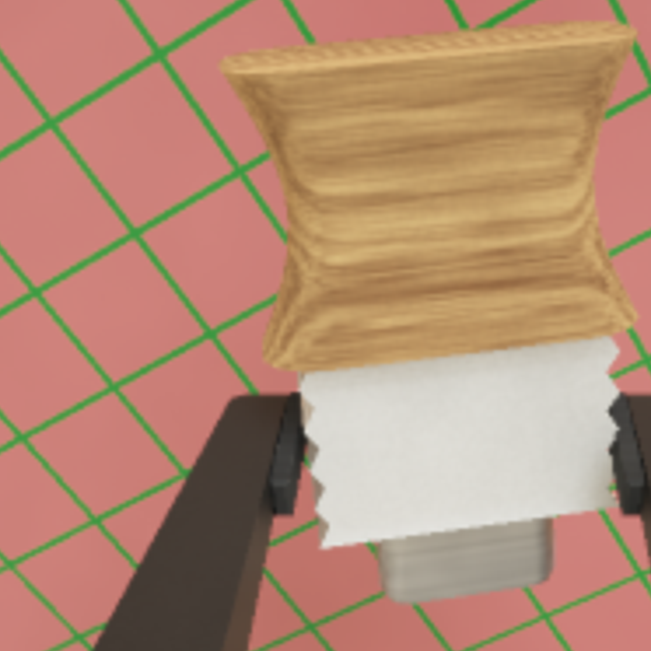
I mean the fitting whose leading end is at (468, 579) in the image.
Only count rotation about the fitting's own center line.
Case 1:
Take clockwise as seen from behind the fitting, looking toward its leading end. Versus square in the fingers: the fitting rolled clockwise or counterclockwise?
Counterclockwise

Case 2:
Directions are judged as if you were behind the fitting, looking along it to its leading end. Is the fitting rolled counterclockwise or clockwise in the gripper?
Counterclockwise
